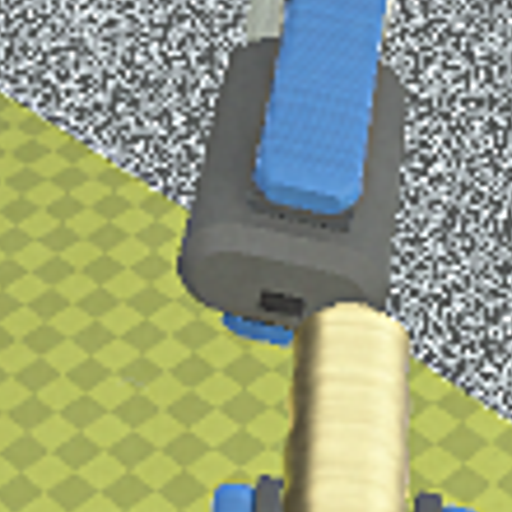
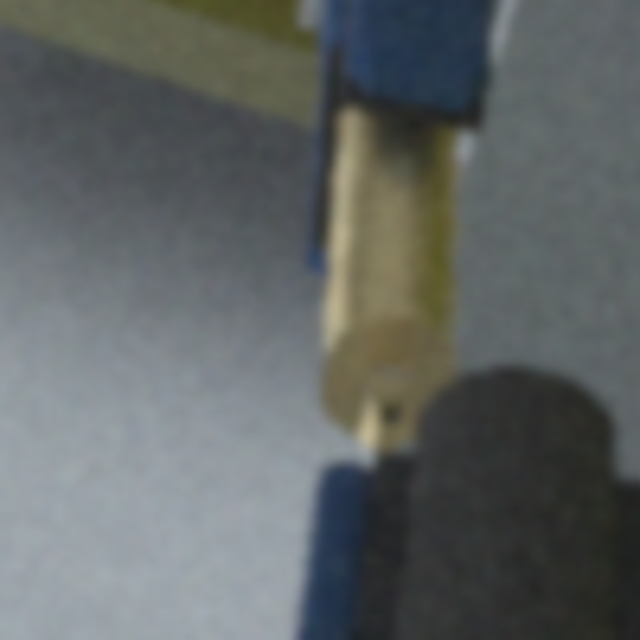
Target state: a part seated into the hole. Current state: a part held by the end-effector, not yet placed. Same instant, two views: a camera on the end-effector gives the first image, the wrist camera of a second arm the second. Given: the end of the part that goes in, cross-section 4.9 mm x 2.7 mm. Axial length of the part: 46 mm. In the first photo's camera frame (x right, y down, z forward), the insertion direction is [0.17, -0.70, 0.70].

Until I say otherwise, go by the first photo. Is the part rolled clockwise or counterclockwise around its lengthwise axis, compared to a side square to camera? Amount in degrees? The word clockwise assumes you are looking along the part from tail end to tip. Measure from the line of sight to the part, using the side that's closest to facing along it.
Can't tell exactly from this view: somewhere between 24° clockwise and 10° counterclockwise. I'd look again from closer, or from another side.
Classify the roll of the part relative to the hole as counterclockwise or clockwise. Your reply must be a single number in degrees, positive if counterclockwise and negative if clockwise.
+6
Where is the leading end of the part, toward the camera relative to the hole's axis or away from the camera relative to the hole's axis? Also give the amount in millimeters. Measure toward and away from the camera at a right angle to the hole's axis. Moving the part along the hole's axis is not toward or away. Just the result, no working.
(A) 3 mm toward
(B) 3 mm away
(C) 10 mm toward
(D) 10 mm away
C
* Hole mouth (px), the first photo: (281, 304)
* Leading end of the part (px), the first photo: (353, 308)
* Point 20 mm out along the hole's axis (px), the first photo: (260, 426)
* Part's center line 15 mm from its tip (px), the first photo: (349, 403)
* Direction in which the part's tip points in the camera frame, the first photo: [0.12, -0.68, 0.73]
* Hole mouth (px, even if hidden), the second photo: (530, 482)
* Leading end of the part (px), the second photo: (385, 438)
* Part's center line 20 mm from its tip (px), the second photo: (392, 272)
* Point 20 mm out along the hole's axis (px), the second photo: (538, 293)
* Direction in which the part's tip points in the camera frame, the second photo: [-0.07, 0.63, -0.78]
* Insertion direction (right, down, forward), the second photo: [-0.11, 0.66, -0.74]
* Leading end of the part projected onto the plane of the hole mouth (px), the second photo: (374, 535)
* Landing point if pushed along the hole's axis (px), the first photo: (360, 250)
